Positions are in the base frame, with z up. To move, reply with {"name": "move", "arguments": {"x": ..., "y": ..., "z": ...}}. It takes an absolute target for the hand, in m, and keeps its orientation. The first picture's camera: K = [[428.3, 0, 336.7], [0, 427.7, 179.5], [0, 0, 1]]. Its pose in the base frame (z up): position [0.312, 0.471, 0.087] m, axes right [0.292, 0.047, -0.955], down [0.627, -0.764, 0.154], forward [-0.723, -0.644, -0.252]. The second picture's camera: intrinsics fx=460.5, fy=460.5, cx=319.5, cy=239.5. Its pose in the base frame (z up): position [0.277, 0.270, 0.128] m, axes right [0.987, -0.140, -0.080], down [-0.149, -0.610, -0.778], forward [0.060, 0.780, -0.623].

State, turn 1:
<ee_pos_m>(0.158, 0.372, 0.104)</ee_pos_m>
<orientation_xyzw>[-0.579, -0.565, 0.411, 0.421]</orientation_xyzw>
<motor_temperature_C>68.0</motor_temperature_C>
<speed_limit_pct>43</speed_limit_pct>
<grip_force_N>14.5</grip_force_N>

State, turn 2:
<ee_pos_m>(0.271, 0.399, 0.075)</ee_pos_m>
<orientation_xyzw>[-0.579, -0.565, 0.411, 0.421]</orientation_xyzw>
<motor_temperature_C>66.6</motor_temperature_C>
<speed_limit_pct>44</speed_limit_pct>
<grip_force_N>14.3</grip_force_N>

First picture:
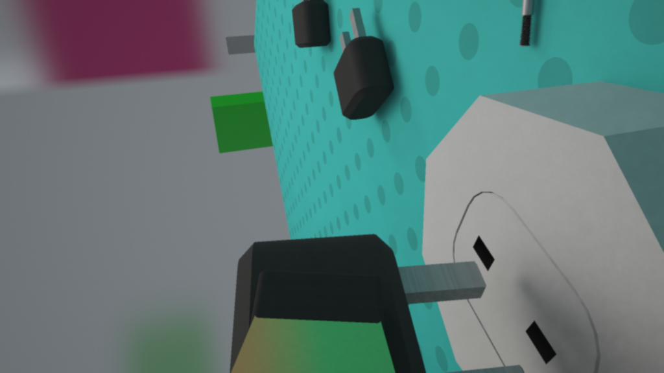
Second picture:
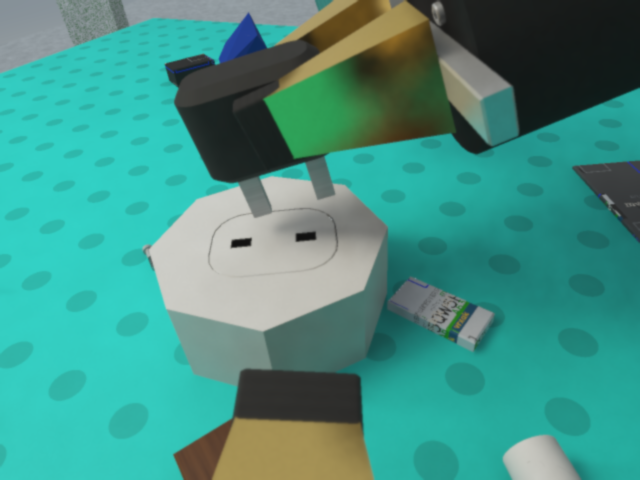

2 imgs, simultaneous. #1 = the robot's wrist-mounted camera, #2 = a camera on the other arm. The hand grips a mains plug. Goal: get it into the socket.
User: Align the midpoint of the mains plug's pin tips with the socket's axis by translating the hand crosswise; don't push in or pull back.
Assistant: {"name": "move", "arguments": {"x": 0.262, "y": 0.394, "z": 0.075}}

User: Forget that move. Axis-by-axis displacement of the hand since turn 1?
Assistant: (0.113, 0.027, -0.029)
